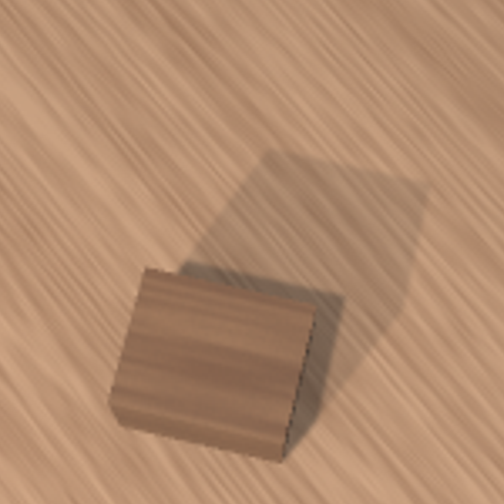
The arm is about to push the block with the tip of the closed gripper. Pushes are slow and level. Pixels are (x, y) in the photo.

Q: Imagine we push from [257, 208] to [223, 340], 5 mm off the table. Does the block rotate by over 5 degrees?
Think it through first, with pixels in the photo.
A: In the photo, it goes mostly down.
The center of mass is at [215, 367]. Projected to the push's height, it's at [215, 373].
The push's line passes through the center of mass.
Pushing down, through the center of mass, slides it with almost no turn.
Answer: No.
